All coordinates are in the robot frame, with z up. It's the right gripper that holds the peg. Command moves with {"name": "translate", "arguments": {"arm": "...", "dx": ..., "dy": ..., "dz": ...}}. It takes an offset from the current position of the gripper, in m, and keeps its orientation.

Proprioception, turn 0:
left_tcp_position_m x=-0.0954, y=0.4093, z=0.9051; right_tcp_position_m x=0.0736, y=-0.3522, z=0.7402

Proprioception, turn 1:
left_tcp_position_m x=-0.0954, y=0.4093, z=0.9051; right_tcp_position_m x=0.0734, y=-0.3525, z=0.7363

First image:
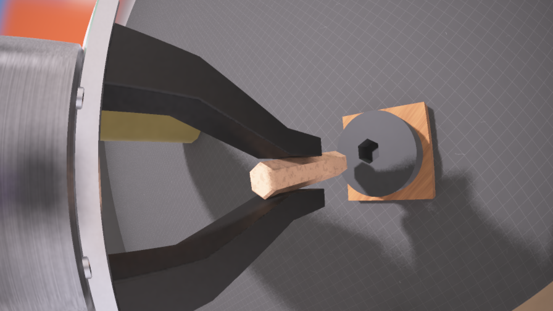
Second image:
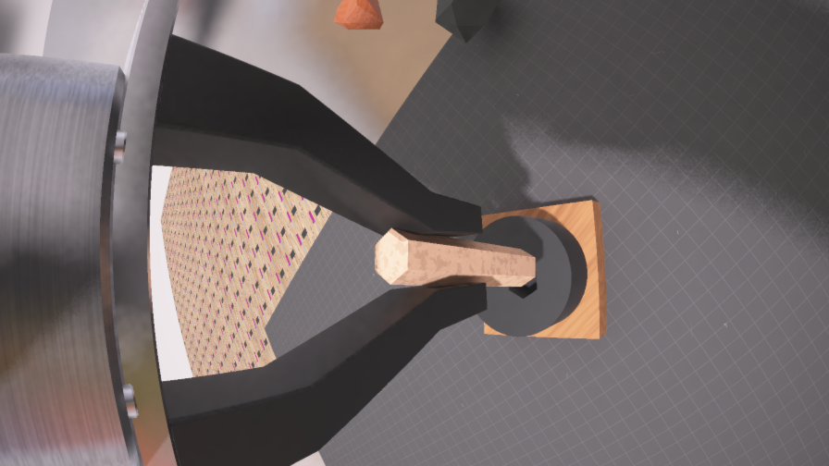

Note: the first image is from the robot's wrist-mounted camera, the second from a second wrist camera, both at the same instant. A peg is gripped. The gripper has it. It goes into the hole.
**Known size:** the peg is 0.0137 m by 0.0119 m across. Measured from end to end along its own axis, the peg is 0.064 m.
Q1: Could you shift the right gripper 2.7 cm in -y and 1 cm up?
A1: {"name": "translate", "arguments": {"arm": "right", "dx": 0.0000, "dy": -0.0270, "dz": 0.0100}}
